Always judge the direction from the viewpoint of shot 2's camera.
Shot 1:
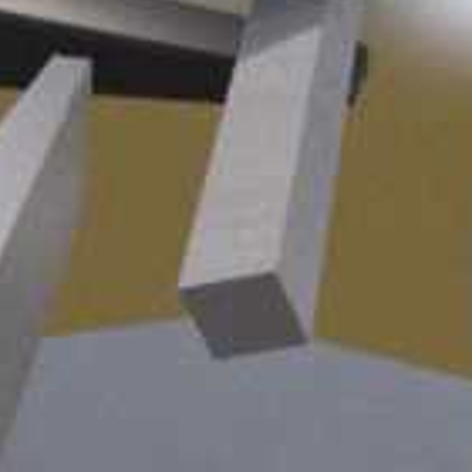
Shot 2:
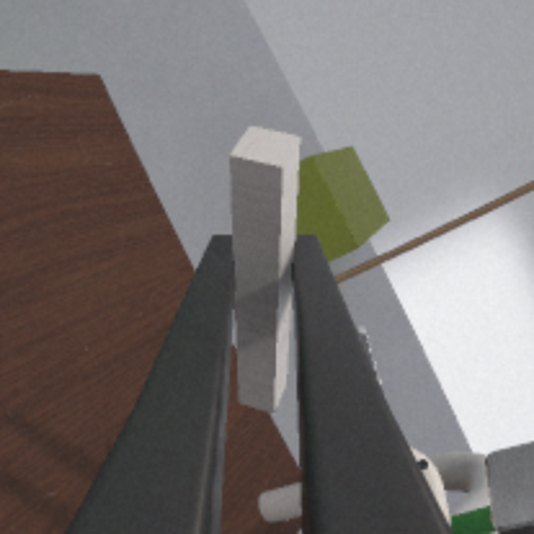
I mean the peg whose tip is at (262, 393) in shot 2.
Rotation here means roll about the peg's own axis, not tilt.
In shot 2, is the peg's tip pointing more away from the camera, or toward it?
Away

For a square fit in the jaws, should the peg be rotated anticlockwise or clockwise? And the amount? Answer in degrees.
20 degrees anticlockwise

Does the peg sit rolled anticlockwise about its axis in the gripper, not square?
No
